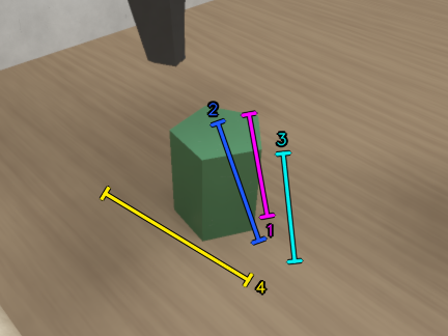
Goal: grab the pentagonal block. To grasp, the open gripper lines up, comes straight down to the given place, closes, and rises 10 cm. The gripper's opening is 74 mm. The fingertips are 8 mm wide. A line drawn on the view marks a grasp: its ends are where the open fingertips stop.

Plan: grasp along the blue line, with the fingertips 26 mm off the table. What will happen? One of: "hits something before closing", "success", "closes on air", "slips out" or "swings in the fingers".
success
